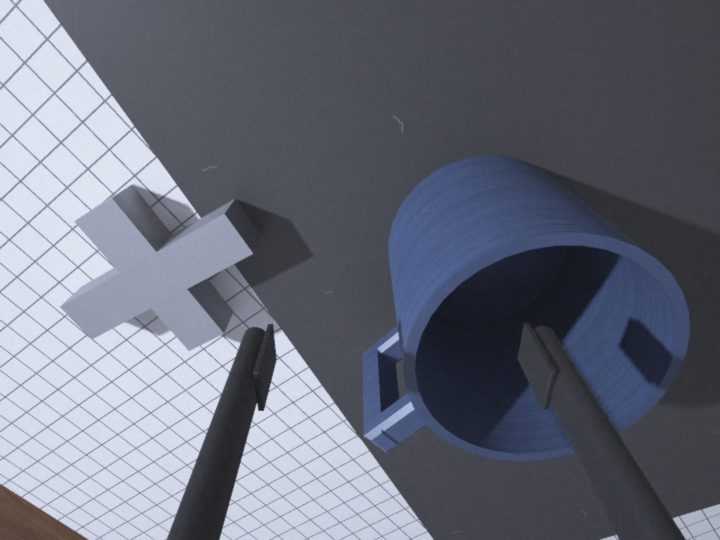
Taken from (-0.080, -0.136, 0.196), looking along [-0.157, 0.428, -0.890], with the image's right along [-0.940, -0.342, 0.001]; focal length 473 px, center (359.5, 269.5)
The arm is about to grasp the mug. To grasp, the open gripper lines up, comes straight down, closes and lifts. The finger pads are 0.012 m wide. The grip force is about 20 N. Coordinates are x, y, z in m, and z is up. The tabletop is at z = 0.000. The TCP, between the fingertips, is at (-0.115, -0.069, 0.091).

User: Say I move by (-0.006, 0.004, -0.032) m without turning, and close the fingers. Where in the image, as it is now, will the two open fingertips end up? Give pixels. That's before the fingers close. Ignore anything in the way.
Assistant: (305, 300) and (501, 299)

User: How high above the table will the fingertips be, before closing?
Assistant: 0.059 m

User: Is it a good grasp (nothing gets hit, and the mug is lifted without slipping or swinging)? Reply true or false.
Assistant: true

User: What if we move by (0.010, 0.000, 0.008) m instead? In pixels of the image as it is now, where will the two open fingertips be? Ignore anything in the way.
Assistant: (230, 348) and (492, 347)

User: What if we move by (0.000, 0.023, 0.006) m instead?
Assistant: (249, 418) and (487, 417)

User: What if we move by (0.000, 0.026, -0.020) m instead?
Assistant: (263, 367) and (463, 366)
